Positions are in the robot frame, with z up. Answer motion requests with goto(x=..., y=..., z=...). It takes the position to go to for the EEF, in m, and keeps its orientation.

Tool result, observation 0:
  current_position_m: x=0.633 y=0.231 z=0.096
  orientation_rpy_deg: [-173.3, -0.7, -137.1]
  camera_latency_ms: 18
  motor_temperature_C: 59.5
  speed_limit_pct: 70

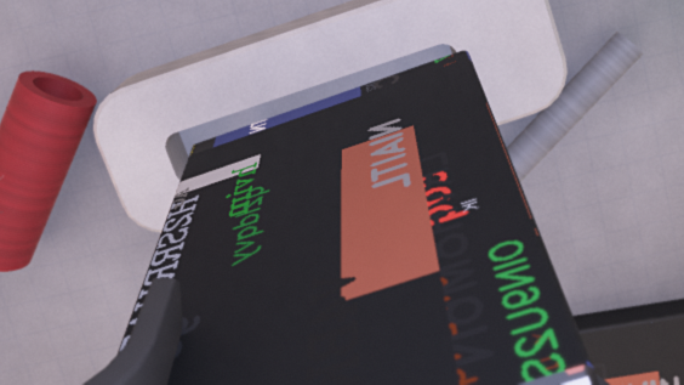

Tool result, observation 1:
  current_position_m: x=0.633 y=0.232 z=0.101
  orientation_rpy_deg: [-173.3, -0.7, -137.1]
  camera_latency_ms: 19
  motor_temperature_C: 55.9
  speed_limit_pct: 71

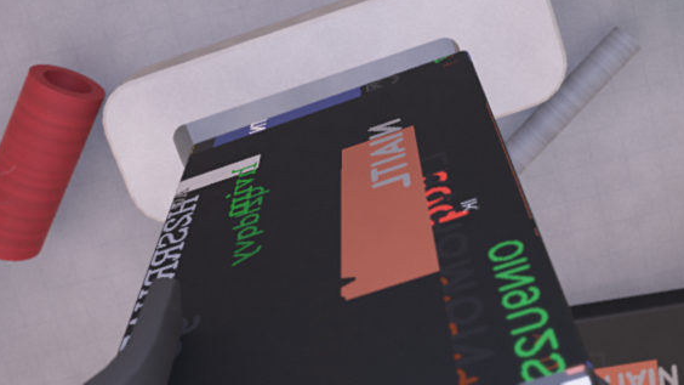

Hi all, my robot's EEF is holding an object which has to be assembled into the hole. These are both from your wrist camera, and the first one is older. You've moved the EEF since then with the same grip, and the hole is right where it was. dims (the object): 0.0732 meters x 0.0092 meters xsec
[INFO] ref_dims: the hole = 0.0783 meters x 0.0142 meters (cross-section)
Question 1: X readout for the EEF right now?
0.633 m

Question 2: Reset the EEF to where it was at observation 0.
goto(x=0.633, y=0.231, z=0.096)
